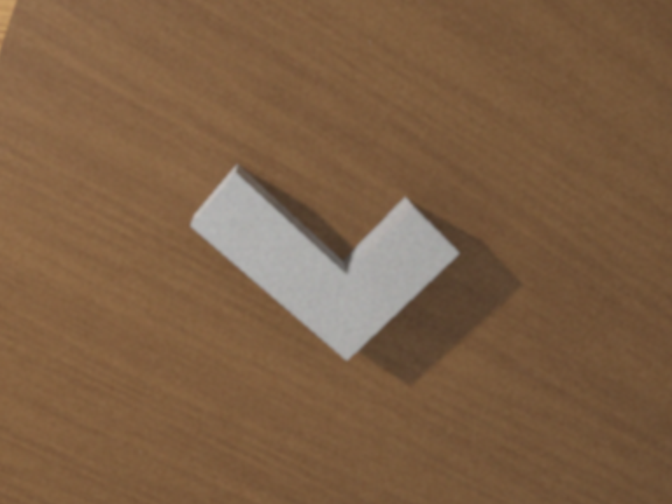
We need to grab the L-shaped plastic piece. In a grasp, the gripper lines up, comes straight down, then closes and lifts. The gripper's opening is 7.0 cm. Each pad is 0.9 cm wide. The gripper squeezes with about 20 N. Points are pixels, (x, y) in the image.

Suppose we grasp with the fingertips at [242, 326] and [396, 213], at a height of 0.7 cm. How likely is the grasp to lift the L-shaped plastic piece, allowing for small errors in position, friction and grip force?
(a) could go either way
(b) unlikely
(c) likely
b
